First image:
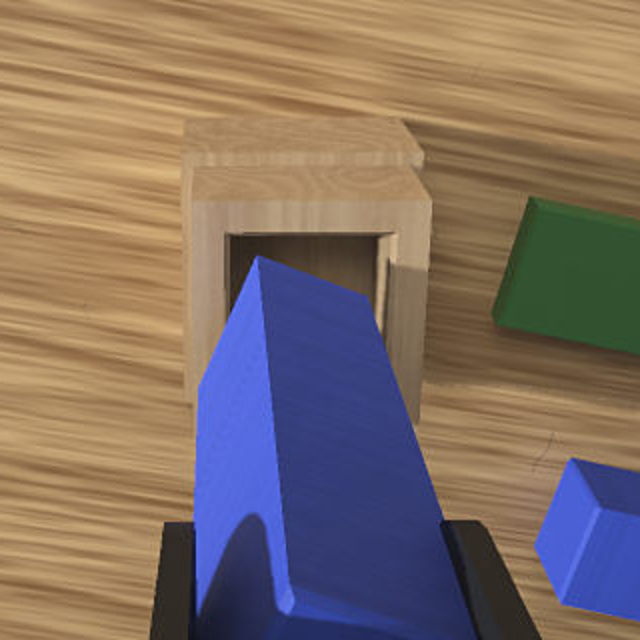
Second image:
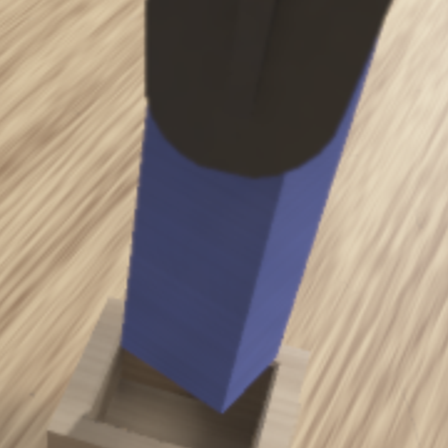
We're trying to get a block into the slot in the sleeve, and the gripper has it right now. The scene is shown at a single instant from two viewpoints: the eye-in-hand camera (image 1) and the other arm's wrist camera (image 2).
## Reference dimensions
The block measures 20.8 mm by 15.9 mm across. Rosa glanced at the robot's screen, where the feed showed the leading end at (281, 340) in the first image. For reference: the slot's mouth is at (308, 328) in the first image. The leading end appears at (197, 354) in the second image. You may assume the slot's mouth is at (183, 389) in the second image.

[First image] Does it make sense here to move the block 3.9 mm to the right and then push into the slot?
Not yet. Twist the block 22 deg anticlockwise, as seen from its rear end. Then make that move, and guide it straight in.
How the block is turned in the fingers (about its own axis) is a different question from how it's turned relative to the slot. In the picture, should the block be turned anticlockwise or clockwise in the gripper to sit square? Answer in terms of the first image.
anticlockwise
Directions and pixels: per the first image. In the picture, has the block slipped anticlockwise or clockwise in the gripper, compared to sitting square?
clockwise
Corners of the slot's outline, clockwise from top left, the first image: (229, 237), (392, 236), (383, 413), (229, 414)
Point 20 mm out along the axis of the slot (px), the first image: (322, 400)
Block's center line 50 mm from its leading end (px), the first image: (315, 598)
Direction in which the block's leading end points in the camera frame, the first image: [-0.01, -0.28, 0.96]
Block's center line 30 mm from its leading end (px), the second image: (226, 217)
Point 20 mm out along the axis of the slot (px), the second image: (200, 308)
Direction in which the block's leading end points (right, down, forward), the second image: [-0.01, 0.65, 0.76]
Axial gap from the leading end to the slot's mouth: 5.0 mm
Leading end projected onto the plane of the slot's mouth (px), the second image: (193, 372)
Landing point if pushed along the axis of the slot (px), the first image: (279, 324)
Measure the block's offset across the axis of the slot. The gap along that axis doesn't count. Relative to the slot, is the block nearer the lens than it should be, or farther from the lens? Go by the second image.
Farther
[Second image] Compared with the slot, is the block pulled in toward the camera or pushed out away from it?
Pushed out
